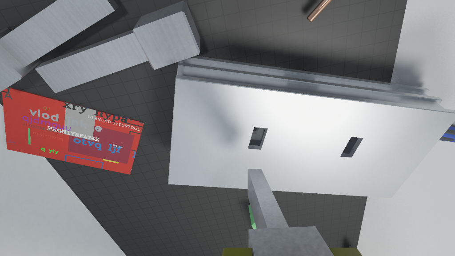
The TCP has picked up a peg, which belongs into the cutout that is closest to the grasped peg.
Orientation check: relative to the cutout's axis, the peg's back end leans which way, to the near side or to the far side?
near side
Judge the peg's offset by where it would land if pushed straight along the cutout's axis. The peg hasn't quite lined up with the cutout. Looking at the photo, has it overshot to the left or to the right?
It has overshot to the left.
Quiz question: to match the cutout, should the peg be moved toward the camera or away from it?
Toward it
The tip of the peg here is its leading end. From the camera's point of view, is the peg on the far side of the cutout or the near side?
The far side
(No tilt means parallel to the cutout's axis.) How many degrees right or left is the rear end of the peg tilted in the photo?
4° right.
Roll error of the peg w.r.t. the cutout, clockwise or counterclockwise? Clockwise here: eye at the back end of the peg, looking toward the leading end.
counterclockwise
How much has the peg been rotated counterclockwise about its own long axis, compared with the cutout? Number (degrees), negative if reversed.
10
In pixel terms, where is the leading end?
[254, 182]
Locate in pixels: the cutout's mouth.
[257, 138]
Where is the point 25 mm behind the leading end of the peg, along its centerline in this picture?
[262, 204]
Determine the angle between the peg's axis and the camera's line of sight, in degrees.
25°
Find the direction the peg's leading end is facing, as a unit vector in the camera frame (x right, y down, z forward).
[-0.05, -0.22, 0.97]
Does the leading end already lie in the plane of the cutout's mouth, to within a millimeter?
no
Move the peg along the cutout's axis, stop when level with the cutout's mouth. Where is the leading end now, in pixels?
[248, 153]
